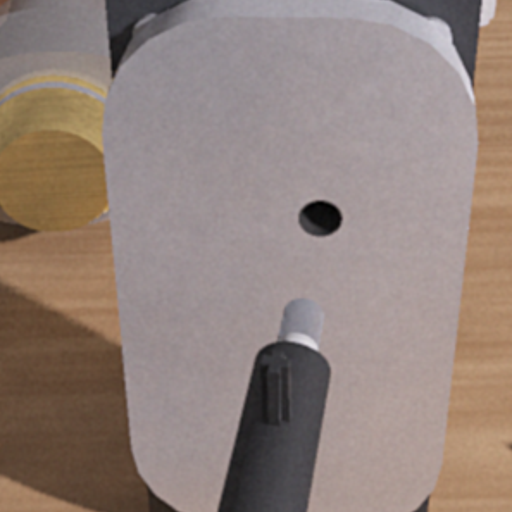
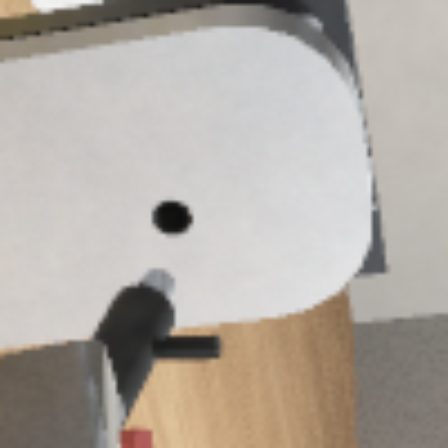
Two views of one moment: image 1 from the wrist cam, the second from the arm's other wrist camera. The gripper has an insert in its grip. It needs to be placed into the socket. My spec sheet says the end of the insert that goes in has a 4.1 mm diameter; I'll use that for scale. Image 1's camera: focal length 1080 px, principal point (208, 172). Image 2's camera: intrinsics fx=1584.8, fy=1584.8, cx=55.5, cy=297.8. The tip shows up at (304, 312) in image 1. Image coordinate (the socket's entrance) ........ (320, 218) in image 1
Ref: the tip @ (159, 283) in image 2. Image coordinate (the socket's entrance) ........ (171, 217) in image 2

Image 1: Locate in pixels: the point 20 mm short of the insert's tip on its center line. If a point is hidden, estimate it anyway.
(269, 476)

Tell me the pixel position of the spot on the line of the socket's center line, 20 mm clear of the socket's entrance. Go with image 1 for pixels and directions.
(317, 330)

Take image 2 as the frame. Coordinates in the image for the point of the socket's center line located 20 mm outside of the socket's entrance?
(156, 305)

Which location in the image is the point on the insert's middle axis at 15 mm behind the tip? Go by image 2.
(126, 345)

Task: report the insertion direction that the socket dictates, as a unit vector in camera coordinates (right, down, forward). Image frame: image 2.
[0.15, -0.55, 0.82]

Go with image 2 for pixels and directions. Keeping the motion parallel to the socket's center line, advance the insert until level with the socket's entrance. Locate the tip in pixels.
(172, 208)

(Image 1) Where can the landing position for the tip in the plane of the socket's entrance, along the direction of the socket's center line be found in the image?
(308, 216)

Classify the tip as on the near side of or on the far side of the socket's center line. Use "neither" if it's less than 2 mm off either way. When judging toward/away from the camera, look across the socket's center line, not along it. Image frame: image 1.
neither

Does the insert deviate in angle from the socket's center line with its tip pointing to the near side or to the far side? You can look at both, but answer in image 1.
Near side

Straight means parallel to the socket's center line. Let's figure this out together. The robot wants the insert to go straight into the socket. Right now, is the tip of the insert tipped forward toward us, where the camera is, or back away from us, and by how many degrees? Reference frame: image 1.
Forward toward us, 7 degrees.
